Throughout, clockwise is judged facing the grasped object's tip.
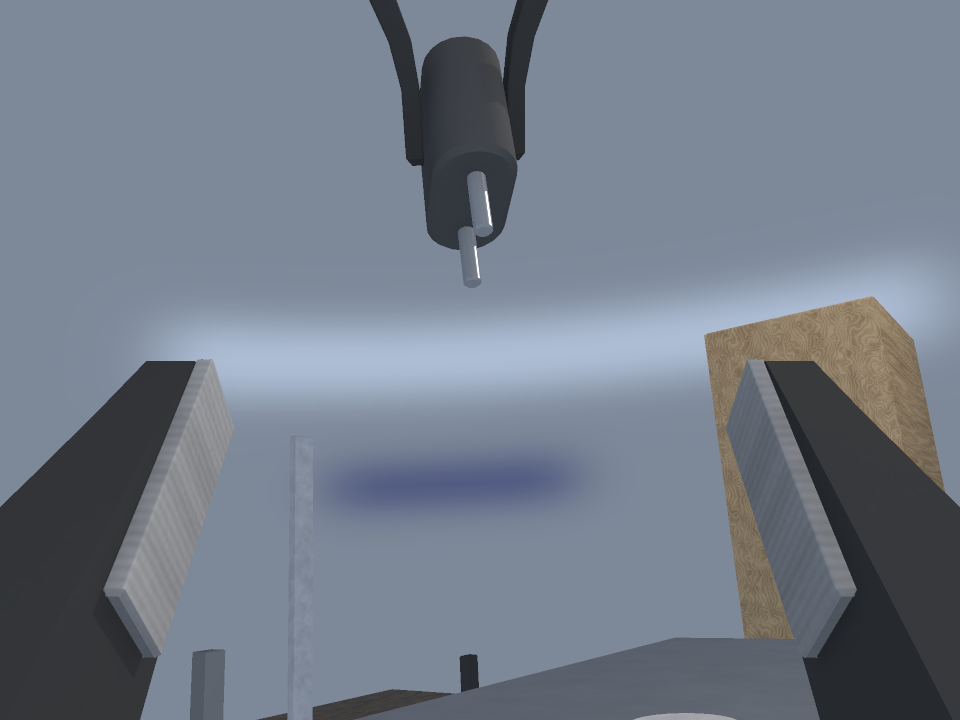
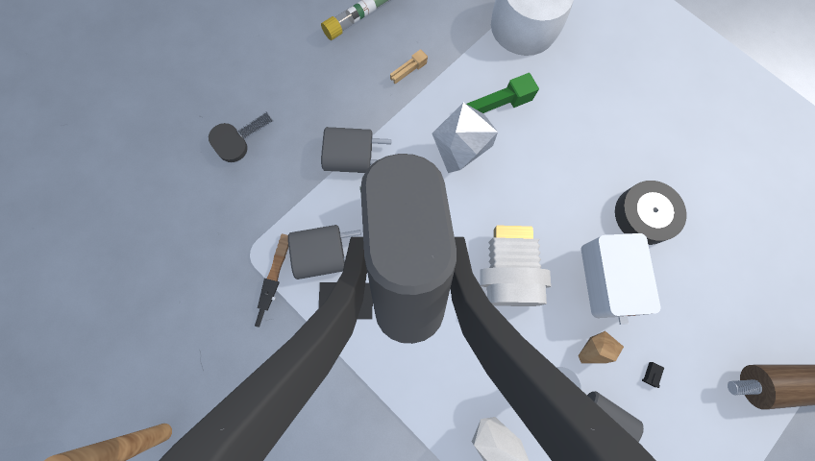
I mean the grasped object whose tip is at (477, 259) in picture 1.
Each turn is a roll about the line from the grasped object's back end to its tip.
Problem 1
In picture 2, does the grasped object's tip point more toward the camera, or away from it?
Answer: away
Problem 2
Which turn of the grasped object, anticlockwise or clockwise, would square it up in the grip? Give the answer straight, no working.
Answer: anticlockwise
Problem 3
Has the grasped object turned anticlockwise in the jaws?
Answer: no
